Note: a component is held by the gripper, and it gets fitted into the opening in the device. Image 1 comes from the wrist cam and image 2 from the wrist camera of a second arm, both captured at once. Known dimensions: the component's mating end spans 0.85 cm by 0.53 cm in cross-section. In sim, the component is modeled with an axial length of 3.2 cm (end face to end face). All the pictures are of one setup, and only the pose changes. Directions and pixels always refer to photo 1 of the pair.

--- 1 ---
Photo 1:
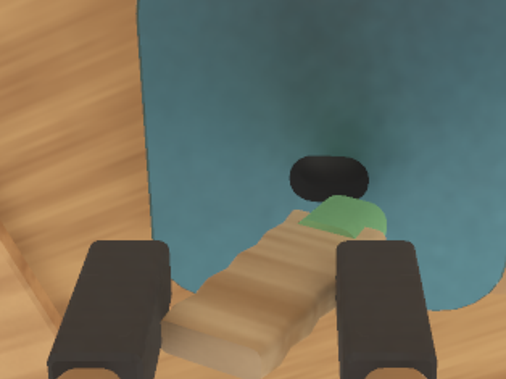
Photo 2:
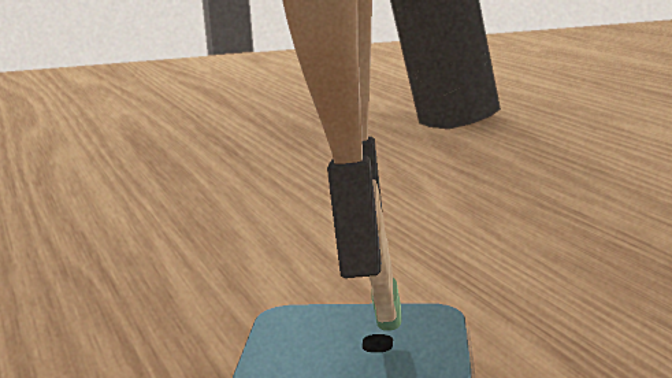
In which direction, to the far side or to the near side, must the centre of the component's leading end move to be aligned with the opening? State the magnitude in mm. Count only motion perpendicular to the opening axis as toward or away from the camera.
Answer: 2.3 mm to the near side
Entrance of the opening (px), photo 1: x=329, y=179
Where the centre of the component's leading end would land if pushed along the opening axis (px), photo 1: x=356, y=198

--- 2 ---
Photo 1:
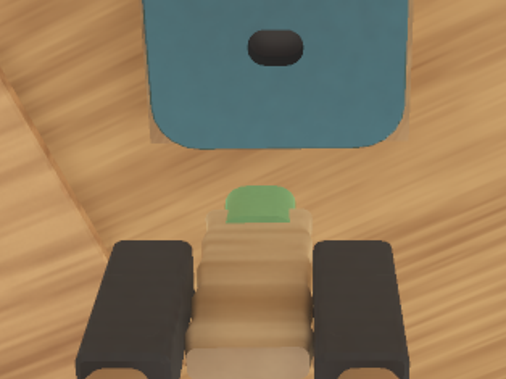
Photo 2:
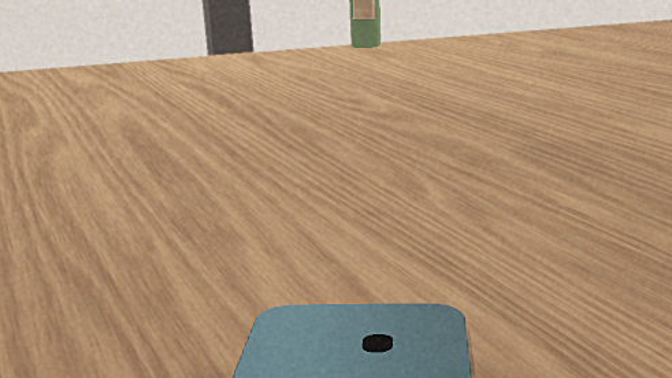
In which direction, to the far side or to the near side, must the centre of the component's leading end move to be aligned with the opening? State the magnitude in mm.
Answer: 0.3 mm to the far side
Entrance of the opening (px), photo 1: x=275, y=47
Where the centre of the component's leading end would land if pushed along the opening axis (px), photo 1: x=273, y=45

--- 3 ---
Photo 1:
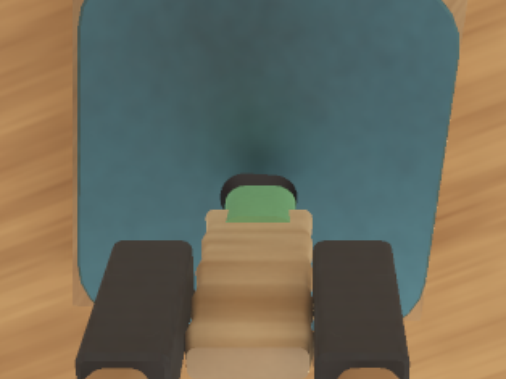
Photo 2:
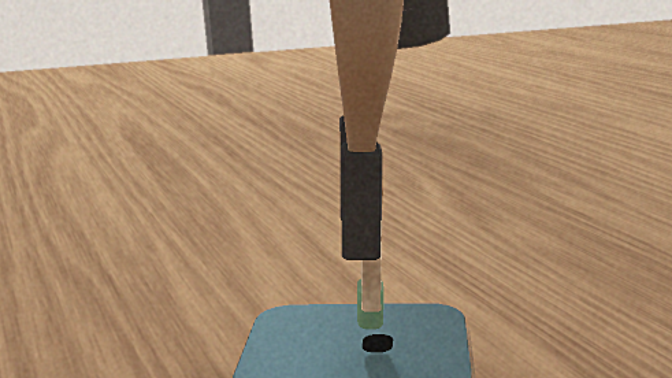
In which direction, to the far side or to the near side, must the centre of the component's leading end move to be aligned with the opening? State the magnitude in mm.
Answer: 1.4 mm to the far side
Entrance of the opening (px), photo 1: x=258, y=198
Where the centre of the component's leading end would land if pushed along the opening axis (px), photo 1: x=260, y=187

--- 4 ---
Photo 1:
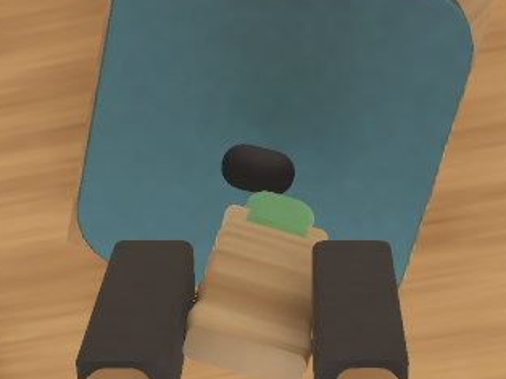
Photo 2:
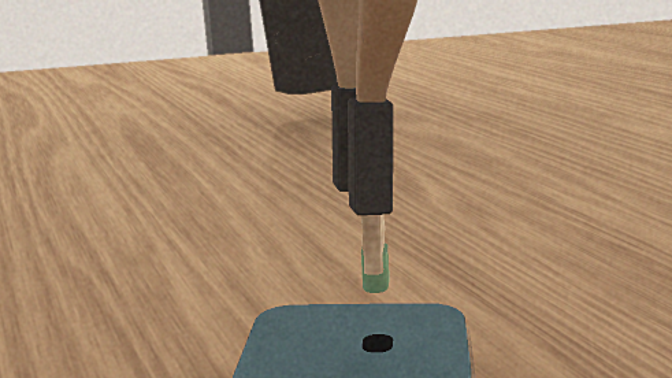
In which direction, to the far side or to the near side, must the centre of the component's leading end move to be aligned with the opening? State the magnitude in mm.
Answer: 0.2 mm to the near side
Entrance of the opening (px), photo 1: x=258, y=170
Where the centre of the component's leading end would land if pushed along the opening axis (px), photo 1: x=284, y=176

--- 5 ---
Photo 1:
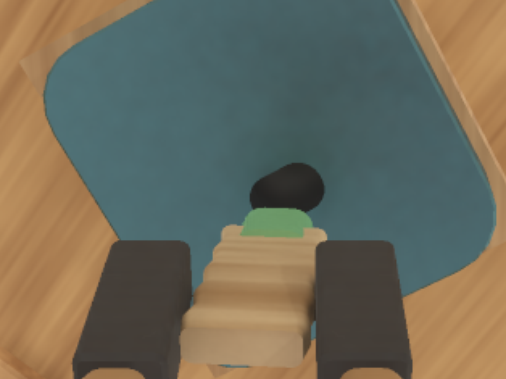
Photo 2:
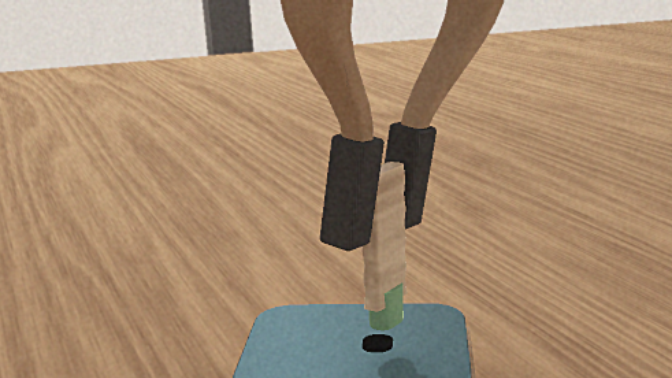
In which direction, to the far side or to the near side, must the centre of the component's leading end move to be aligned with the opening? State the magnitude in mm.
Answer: 2.7 mm to the near side
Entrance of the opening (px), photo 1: x=286, y=193
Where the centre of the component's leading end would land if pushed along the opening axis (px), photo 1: x=283, y=213
